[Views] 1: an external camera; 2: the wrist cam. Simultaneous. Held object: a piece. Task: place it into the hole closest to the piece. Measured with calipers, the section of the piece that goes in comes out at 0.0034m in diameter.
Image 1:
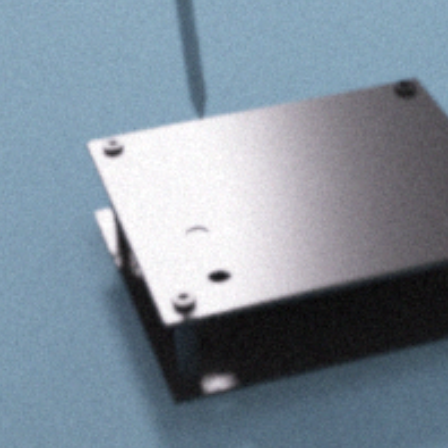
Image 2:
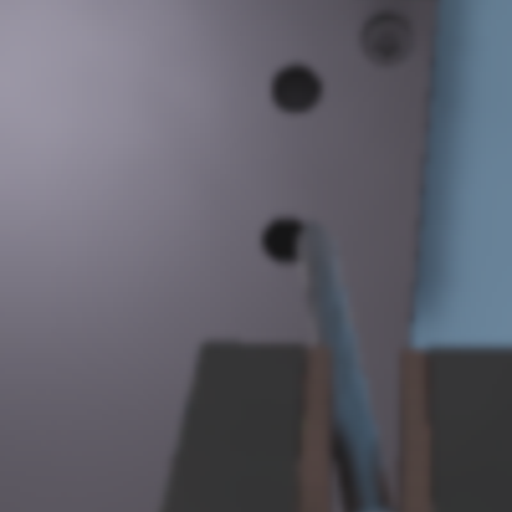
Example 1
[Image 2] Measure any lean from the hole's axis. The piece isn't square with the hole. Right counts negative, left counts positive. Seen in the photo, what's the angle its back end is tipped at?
-3.2°

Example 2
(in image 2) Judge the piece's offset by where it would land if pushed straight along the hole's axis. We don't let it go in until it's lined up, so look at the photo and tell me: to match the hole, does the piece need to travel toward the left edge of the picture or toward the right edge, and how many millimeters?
Toward the left edge, 0.9 mm

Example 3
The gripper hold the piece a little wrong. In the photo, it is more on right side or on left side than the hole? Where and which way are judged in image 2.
Right side

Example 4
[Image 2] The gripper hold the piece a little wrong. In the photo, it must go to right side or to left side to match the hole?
Left side
